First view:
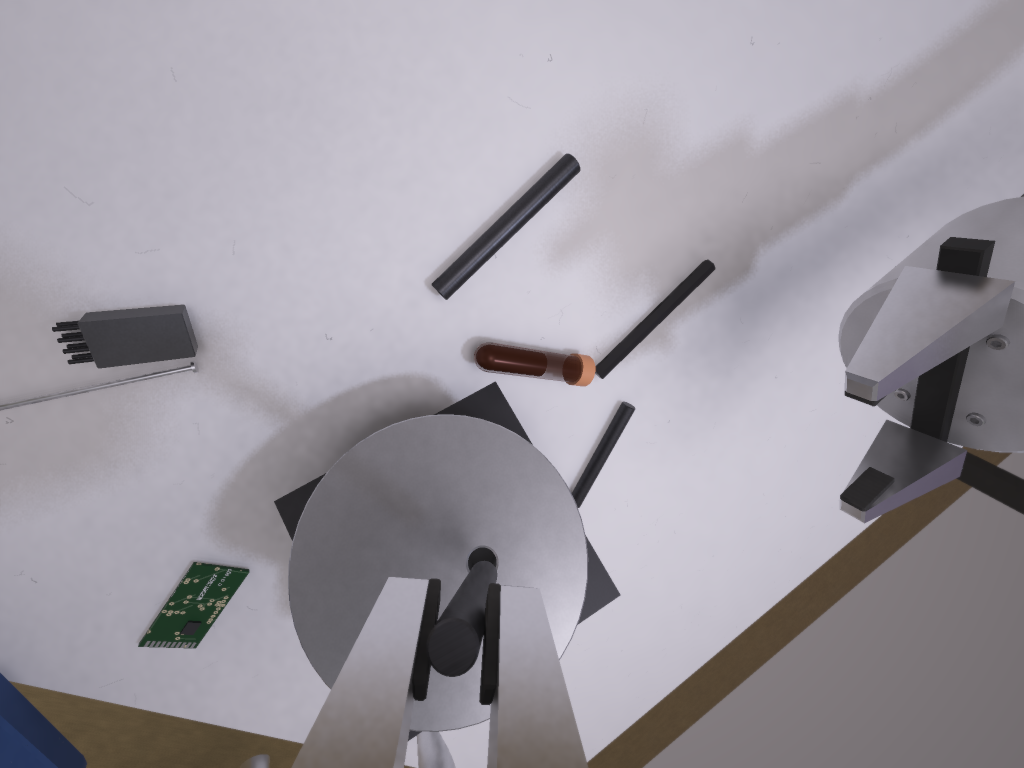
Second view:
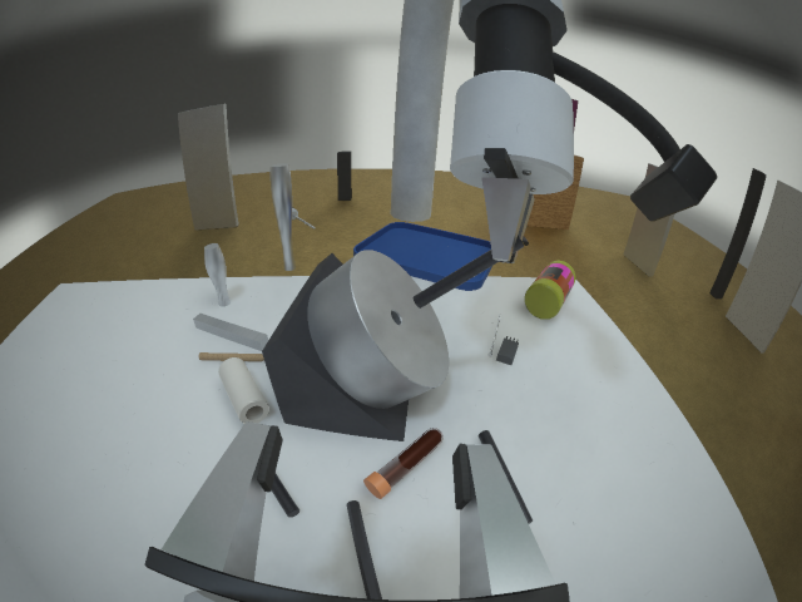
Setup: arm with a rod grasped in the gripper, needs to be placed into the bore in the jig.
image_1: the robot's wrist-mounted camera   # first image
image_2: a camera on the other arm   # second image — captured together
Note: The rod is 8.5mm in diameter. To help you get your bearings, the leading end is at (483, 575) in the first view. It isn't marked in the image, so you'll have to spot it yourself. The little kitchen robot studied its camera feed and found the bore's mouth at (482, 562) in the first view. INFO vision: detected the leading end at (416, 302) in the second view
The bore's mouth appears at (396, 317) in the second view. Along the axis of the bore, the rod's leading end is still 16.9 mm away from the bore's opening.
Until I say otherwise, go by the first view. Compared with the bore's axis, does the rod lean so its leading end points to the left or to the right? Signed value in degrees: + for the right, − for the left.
5

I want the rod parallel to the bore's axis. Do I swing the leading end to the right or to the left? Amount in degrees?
5° left

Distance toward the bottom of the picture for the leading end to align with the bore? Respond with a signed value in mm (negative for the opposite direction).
-1.4

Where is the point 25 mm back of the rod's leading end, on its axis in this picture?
(477, 590)

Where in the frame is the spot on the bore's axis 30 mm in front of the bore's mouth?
(484, 577)

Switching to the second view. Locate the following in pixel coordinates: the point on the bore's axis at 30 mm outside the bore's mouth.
(435, 293)

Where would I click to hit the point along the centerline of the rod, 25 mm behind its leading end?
(451, 281)

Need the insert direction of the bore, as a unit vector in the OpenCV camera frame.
[-0.77, 0.49, 0.41]

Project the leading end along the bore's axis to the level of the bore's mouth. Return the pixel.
(395, 315)

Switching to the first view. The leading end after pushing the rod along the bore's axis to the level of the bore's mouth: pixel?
(482, 567)
